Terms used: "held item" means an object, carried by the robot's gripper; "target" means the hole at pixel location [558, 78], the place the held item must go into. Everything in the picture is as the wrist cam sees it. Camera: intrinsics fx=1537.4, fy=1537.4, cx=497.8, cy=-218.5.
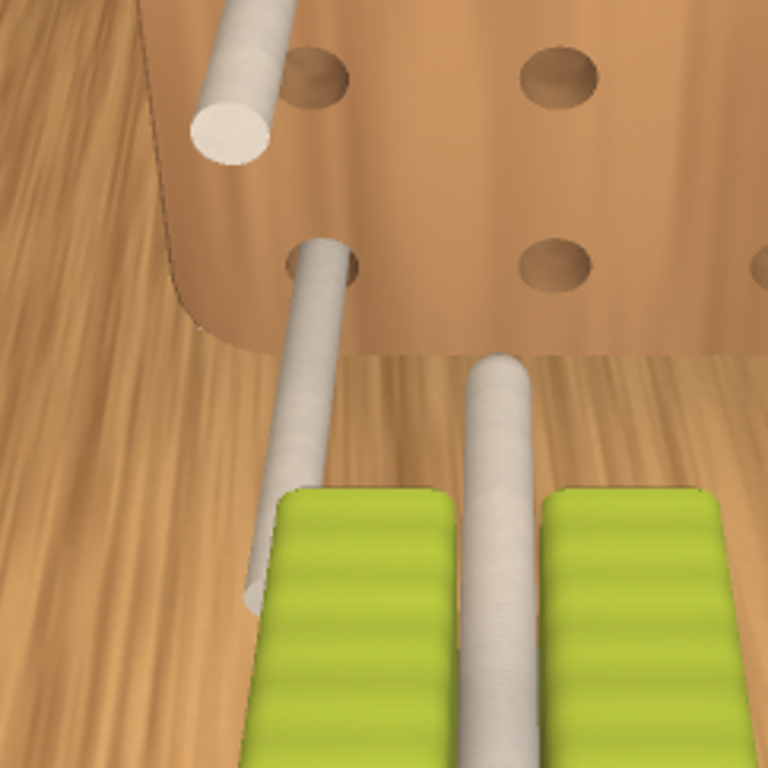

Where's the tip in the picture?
(498, 362)
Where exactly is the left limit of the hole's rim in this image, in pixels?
(519, 79)
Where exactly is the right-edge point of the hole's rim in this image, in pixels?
(598, 77)
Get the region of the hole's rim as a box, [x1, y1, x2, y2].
[519, 46, 598, 109]
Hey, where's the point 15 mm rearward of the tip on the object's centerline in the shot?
(498, 575)
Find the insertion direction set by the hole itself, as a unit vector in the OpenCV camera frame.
[0.00, -0.45, 0.89]
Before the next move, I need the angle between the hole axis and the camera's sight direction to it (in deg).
38
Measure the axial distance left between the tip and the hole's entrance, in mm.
21
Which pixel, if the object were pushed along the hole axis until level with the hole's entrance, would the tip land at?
(498, 145)
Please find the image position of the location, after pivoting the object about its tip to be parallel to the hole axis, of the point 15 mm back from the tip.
(498, 575)
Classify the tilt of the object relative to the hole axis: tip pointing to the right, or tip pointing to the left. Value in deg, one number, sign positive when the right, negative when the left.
0
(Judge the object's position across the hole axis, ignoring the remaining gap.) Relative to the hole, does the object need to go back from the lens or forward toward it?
Forward toward the lens, 6 mm.
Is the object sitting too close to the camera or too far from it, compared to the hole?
Too far
